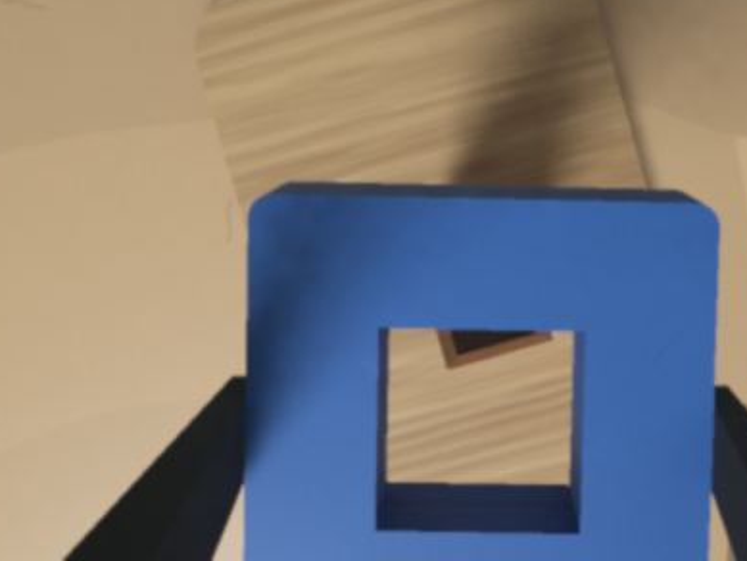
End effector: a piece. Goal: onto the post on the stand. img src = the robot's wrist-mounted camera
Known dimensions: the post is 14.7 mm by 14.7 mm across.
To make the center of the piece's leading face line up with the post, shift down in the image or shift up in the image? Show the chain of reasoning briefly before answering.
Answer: Leading end at (480, 392), post at (485, 306)
Gap along the axis ≈ 13.5 mm
Pushed straight on, it lands at (480, 359)
Its miss has a component of 53.2 px down in the image
Scale that way ≈ 7.58 px/mm
Offset = 53.2 / 7.58 = 7.0 mm
=> Up
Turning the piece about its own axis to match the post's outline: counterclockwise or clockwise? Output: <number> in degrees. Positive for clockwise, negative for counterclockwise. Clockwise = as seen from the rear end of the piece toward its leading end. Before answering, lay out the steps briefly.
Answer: Across its leading end, its midline runs from (270, 389) to (688, 396)
Matched to the post, that would run from (279, 449) to (681, 336)
So it's rolled about 17° clockwise
=> -17
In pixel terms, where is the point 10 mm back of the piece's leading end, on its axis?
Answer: (480, 423)
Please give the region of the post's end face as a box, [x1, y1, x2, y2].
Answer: [435, 256, 535, 356]
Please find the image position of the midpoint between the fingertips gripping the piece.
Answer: (480, 407)
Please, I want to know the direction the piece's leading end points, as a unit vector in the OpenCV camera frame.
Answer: [-0.02, -0.05, 1.00]
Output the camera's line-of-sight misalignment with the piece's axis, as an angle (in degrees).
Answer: 18
